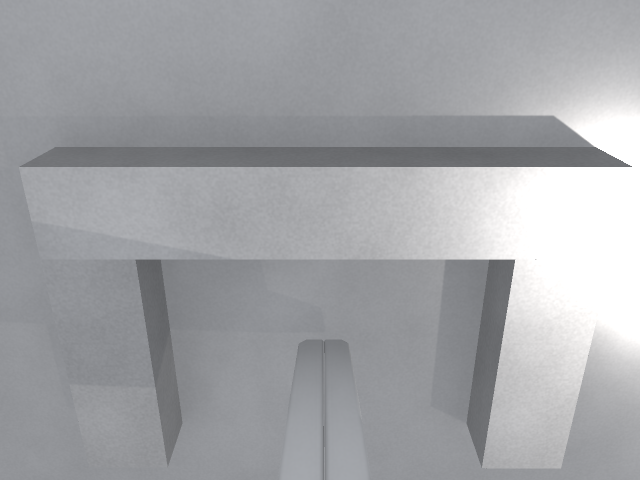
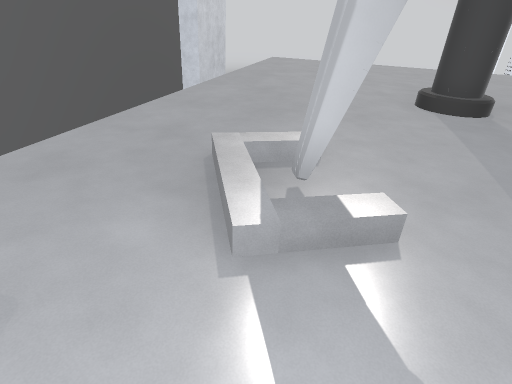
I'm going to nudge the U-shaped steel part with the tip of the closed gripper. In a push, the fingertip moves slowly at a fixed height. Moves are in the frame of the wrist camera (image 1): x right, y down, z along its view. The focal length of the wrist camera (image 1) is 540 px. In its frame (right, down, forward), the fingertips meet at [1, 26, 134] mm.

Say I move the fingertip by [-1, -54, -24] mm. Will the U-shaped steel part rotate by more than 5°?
No.

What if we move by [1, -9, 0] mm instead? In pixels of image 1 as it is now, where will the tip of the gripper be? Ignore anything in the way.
[327, 308]
